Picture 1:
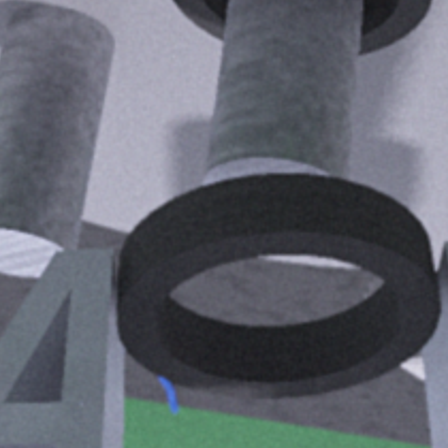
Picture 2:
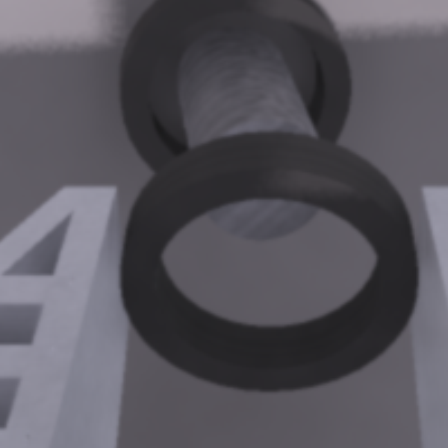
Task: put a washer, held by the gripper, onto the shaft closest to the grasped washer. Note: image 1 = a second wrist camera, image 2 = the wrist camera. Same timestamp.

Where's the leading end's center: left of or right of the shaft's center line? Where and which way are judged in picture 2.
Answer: Left

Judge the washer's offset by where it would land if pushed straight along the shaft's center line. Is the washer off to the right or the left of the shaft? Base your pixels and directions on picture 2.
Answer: It's off to the left.

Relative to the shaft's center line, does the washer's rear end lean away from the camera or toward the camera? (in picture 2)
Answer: Away

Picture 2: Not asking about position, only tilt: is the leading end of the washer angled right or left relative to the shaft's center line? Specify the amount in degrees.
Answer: Right, 11°

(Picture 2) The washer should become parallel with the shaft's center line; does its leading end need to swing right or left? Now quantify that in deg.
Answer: Left, 11°

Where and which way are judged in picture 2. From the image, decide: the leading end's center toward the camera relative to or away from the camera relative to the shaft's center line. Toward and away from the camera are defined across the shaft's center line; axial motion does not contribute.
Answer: Away

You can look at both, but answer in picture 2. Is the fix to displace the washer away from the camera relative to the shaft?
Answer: No
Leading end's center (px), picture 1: (274, 265)
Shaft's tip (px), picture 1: (274, 191)
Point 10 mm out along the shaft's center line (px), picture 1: (262, 301)
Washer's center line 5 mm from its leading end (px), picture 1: (278, 319)
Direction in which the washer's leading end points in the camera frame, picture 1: [-0.02, -0.77, 0.64]
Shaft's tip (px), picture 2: (264, 181)
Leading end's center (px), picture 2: (269, 247)
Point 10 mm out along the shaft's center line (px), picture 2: (280, 232)
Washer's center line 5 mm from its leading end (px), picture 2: (269, 285)
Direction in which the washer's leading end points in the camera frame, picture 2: [0.00, -0.62, 0.79]
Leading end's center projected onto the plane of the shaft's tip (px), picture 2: (257, 207)
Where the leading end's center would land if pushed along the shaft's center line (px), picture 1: (283, 179)

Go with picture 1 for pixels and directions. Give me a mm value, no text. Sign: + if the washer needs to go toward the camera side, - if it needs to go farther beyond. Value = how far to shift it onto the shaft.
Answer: -3

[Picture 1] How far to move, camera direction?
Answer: 3 mm away from the camera.
